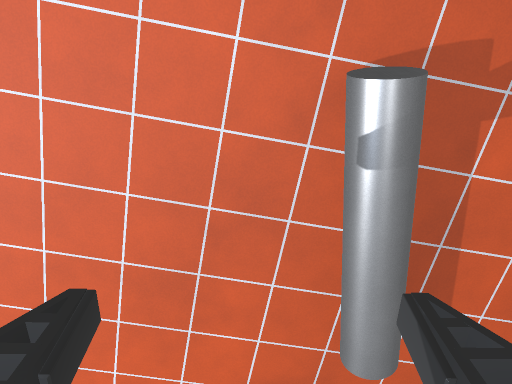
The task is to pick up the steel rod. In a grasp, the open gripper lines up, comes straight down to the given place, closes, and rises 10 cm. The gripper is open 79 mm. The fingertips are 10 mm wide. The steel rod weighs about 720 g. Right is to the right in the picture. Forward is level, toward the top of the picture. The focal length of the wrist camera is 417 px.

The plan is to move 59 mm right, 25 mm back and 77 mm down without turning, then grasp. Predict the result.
It's held firmly, and lifts cleanly.
